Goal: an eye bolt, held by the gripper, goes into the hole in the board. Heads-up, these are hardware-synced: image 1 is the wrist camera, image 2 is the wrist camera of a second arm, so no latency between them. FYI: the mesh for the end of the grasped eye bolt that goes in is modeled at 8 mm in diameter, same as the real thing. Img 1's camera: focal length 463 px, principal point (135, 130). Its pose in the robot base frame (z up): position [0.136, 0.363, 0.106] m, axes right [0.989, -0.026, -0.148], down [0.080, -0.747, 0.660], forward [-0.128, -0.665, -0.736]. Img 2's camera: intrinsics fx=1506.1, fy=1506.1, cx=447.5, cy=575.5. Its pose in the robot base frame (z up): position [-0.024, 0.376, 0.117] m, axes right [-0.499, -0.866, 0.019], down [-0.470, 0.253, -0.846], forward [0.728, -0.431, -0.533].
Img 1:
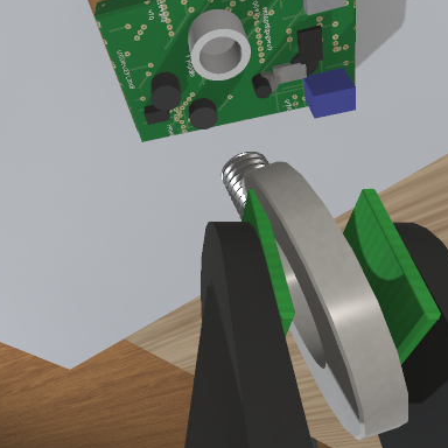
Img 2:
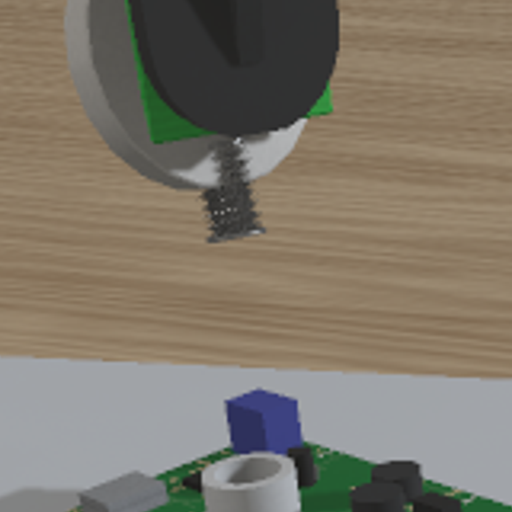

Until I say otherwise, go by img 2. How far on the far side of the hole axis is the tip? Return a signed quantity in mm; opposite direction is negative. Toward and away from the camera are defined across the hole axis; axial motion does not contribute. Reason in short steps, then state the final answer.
Img 2: tip at (237, 238), hole at (247, 470)
Img 1: tip at (243, 168), hole at (220, 55)
Let g be the gap along the axis, d the offset away from img 2's camera, and s the offset to the right in img 2
s ≈ 3.1 mm
In img 2 it looks 28.6 mm out along the axis: 0.93 g + 0.36 d = 28.6
In img 1 it looks -1.0 mm across the axis (right is positive): 0.79 d - 0.61 s = -1.0
Solving: g = 30.3 mm, d = 1.1 mm
Final answer: 1.1

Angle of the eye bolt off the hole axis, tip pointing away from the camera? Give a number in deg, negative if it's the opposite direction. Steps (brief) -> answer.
If it were straight, the eye bolt would be seen about 77° from end-on
It's seen about 88° from end-on
Its back end leans 88 - 77 = 11° further from the camera, so its tip points nearer to the camera
Final answer: -11

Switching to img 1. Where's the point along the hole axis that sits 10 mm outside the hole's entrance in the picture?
(227, 82)

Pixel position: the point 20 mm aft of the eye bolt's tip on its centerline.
(300, 272)

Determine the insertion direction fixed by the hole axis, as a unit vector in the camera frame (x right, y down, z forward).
[0.01, -0.64, 0.77]

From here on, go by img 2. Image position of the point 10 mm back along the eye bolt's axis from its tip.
(219, 155)

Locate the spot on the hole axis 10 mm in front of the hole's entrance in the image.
(236, 399)

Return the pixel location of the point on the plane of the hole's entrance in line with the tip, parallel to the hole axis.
(270, 464)

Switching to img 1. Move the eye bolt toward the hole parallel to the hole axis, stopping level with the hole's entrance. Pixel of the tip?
(219, 69)

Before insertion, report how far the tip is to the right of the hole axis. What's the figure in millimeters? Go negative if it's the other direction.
-1.0
